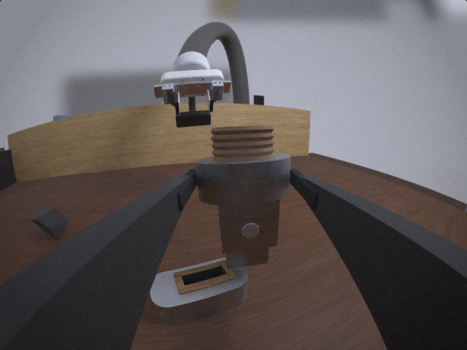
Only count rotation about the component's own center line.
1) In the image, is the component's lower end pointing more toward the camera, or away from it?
Away

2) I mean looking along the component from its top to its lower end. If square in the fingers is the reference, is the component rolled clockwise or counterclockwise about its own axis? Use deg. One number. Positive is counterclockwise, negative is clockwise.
+8
